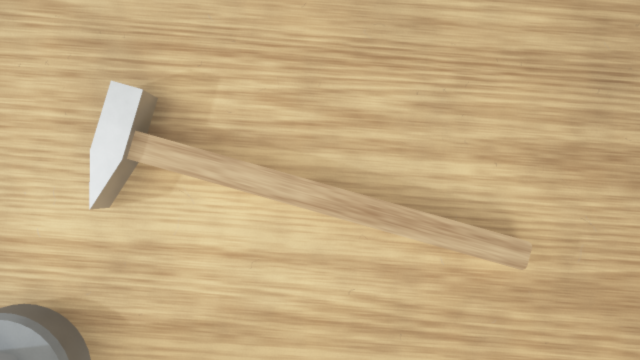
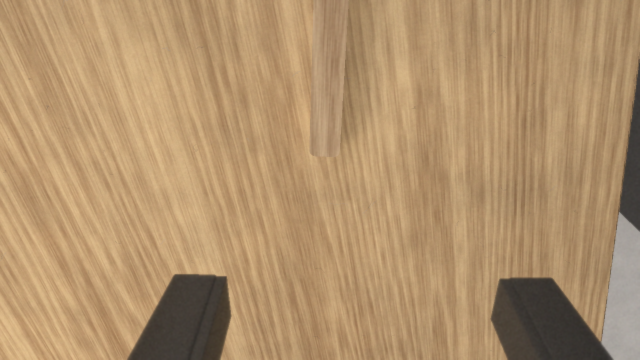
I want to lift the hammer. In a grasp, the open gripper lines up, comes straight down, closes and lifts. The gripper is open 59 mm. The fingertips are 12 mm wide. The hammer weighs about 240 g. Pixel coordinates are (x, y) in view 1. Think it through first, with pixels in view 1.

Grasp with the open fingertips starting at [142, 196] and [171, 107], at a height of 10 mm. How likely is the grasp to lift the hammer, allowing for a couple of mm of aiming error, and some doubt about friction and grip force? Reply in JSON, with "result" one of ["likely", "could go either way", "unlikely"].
Way in: clear.
The fingers overlap it by 5 mm from their tips.
Width at the pads: 17 mm
Once gripped, the pads press on it head-on.
Weight: about 240 g
Center of mass: [158, 148], 2 mm horizontally from the middle of where it's gripped
The pads can hold that.
Answer: {"result": "likely"}
